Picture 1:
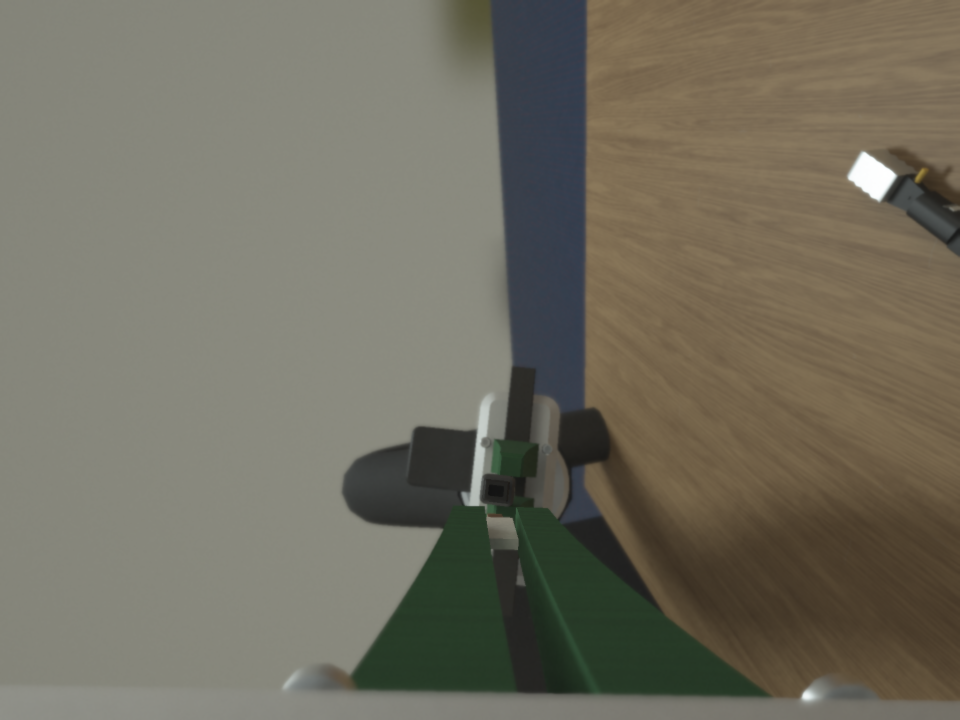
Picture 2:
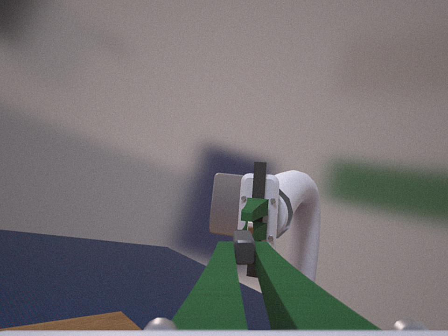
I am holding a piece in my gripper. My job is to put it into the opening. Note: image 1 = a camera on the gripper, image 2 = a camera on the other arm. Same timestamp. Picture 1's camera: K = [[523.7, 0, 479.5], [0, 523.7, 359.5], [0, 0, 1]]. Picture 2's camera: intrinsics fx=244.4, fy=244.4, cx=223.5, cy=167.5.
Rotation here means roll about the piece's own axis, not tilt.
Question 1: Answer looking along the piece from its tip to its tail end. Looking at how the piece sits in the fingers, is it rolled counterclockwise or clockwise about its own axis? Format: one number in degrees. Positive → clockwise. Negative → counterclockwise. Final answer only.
0
